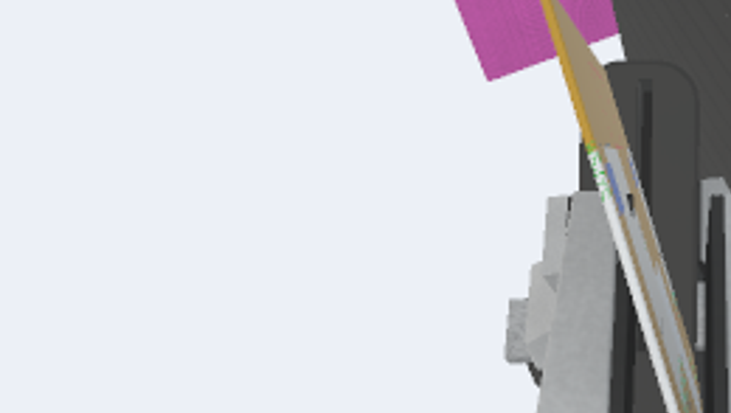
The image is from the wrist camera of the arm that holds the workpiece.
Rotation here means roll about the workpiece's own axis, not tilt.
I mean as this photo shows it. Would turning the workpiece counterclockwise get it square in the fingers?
no

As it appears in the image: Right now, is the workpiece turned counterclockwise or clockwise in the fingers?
counterclockwise

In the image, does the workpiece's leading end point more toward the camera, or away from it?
away

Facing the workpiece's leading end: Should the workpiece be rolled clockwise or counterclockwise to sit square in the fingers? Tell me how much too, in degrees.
counterclockwise, 17.8 degrees
